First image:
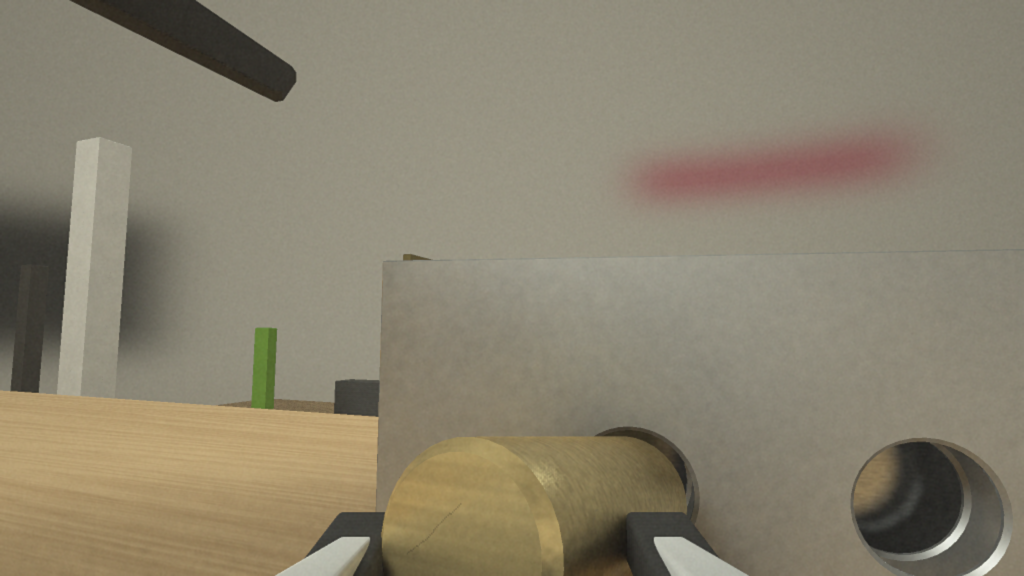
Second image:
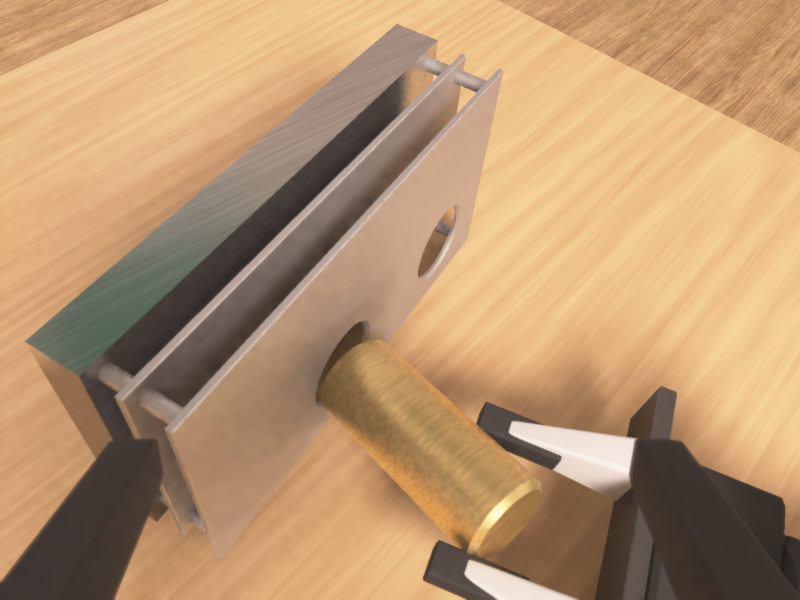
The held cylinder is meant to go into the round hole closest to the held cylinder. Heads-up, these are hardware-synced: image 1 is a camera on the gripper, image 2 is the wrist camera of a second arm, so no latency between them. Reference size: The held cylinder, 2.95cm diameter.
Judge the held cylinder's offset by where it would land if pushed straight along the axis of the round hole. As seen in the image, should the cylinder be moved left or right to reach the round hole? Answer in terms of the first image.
Right
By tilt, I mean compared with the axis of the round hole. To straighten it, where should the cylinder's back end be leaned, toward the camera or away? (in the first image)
It should be leaned away from the camera.
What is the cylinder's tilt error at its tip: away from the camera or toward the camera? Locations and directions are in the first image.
The tip is off by 10° away from the camera.
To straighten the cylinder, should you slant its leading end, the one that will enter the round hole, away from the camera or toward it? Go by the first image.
toward
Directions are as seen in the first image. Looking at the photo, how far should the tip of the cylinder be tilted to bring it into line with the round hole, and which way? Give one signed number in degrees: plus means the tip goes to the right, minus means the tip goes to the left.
-18°
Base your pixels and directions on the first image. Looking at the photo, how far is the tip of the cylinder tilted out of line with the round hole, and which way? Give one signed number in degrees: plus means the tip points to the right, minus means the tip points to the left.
18°
